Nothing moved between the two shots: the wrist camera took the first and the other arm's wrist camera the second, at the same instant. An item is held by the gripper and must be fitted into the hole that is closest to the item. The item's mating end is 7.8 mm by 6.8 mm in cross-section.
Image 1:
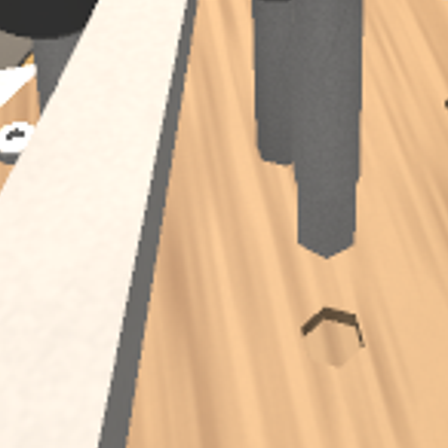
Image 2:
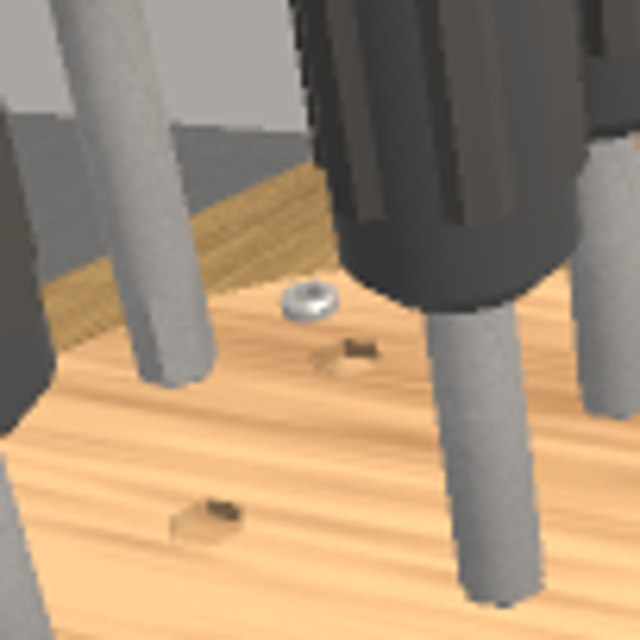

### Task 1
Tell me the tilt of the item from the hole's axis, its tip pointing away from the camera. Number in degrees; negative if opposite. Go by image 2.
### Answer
-1
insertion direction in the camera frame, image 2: [0.12, 0.87, 0.49]
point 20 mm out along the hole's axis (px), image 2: [167, 350]
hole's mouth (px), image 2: [205, 523]
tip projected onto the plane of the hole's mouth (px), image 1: [326, 334]
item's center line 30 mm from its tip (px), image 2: [112, 77]
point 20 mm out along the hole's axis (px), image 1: [332, 218]
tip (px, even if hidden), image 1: [326, 232]
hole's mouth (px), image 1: [332, 336]
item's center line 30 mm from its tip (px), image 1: [327, 38]
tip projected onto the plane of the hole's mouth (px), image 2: [212, 520]
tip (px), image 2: [179, 370]
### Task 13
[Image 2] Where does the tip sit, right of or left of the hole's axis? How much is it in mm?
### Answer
right, 1 mm
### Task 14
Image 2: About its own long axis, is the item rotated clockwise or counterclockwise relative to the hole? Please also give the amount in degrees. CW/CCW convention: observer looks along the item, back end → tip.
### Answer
clockwise, 14 degrees
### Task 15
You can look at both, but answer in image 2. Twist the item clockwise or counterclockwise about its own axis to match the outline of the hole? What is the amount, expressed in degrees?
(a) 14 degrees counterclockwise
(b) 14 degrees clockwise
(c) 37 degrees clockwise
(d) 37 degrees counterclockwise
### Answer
a
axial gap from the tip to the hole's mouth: 17 mm
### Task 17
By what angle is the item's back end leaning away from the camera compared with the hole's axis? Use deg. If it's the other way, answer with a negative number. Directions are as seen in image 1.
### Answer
-1
